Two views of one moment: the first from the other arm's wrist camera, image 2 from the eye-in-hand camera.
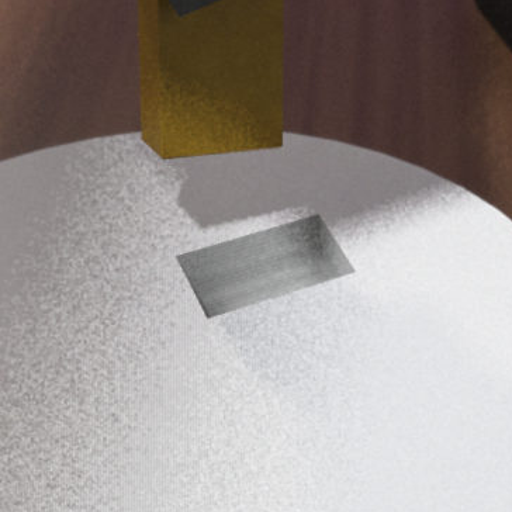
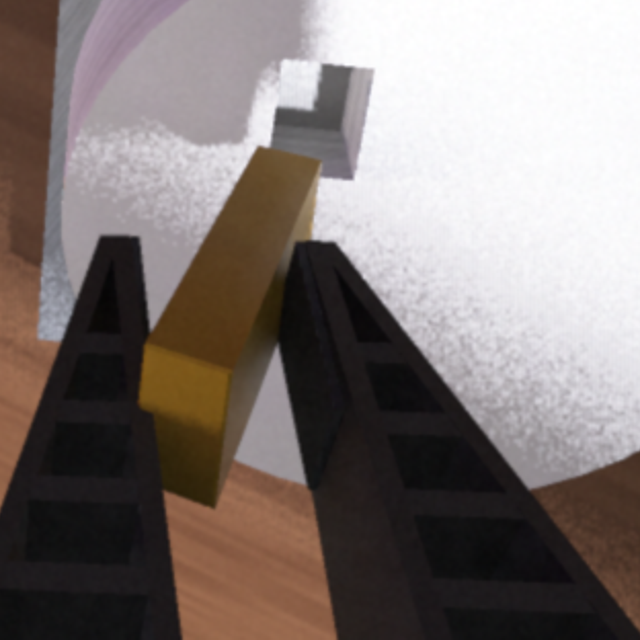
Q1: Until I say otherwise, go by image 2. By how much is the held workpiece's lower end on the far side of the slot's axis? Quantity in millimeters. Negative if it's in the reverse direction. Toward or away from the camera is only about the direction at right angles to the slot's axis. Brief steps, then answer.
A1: Image 2: tip at (283, 203), slot at (319, 121)
Image 1: tip at (212, 145), slot at (265, 264)
Let g be the gap along the axis, d the offset away from image 2's camera, and s the offset to the right in image 2
s ≈ -6.6 mm
In image 2 it looks 9.0 mm out along the axis: 0.57 g + 0.82 d + 0.03 s = 9.0
In image 1 it looks 14.1 mm out along the axis: 0.75 g - 0.37 d - 0.55 s = 14.1
Solving: g = 14.5 mm, d = 1.1 mm
So: 1.1

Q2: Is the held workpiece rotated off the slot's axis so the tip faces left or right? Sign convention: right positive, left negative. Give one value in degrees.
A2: 14

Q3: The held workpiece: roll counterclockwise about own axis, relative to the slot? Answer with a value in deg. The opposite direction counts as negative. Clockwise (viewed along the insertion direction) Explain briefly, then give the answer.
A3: Across its tip, its midline runs from (251, 195) to (315, 211)
Matched to the slot, that would run from (251, 194) to (315, 211)
So it's rolled about 1° counterclockwise
So: 1

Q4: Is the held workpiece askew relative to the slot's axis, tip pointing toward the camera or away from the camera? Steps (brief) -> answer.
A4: Tip at (283, 203)
30 mm back along its center line: (229, 320)
If it were straight, that would be at (317, 387)
The difference has a component of 62.2 px toward the camera
At about 7.63 px/mm, that's 62.2 / 7.63 = 8.2 mm
Its tail end leans asin(8.2 / 30) = 16° that way, so its tip points away from the camera
So: Away
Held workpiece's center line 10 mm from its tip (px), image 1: (211, 60)
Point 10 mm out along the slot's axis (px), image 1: (259, 198)
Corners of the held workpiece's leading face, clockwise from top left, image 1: (141, 142), (259, 131), (282, 148), (161, 160)
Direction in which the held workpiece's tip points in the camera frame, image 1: [-0.05, 0.96, 0.28]
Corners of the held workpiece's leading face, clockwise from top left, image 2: (258, 143), (322, 159), (307, 262), (245, 245)
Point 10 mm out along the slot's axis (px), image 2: (330, 166)
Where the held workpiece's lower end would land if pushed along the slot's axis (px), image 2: (270, 136)
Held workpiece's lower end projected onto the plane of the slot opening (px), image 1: (224, 241)

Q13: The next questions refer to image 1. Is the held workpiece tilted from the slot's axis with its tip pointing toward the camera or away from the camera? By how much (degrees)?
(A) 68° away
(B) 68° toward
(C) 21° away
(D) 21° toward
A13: D

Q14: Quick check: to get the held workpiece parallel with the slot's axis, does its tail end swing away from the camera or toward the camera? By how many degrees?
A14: Toward, 21°
